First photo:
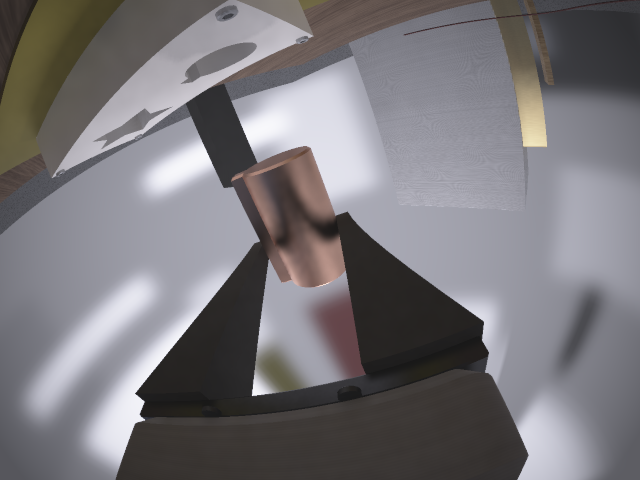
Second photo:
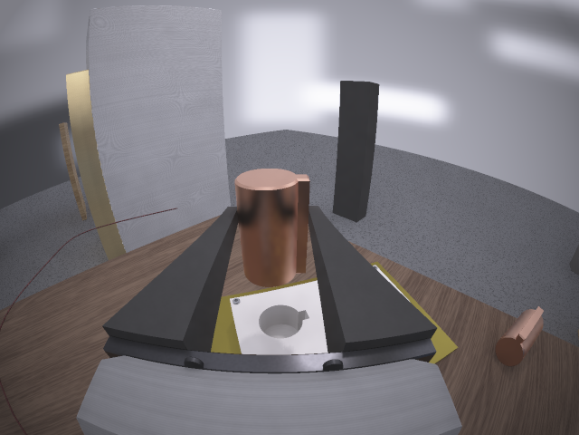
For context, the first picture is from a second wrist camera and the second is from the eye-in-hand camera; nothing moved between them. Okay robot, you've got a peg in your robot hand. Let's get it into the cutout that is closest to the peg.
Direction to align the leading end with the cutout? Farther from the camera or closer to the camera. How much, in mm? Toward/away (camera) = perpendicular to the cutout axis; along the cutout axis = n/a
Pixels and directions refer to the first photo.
2 mm farther
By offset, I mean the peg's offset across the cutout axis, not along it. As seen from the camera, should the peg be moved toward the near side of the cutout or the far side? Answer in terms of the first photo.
far
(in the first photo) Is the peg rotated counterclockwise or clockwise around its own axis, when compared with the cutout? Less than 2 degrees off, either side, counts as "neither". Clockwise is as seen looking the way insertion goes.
clockwise
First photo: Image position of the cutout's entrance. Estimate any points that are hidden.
(220, 60)
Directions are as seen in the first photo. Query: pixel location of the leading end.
(275, 159)
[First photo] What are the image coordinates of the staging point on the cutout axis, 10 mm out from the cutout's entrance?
(228, 78)
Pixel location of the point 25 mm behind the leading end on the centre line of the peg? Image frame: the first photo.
(294, 204)
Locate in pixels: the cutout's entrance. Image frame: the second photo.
(280, 320)
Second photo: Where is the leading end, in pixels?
(270, 270)
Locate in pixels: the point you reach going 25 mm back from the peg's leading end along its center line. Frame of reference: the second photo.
(269, 239)
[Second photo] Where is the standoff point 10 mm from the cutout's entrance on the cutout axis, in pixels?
(280, 313)
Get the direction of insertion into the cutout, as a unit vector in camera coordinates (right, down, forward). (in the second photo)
[0.00, 0.89, 0.47]
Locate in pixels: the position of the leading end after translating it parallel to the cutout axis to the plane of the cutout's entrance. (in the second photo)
(273, 321)
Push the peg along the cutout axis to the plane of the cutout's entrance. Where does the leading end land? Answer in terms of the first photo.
(232, 54)
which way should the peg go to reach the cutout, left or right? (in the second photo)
right
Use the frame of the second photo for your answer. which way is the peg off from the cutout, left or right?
left
